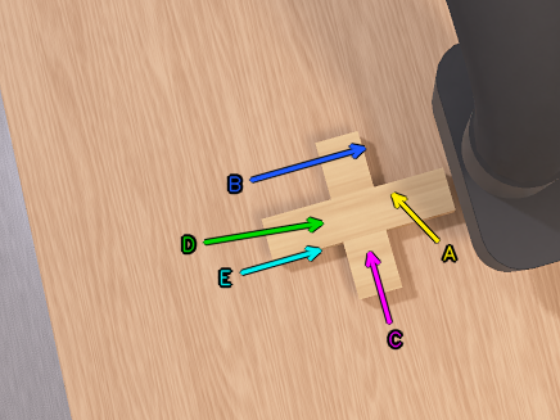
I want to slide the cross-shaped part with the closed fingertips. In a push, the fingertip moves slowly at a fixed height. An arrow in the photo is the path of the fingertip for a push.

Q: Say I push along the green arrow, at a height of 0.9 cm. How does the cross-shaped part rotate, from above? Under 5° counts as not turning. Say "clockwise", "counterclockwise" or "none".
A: none
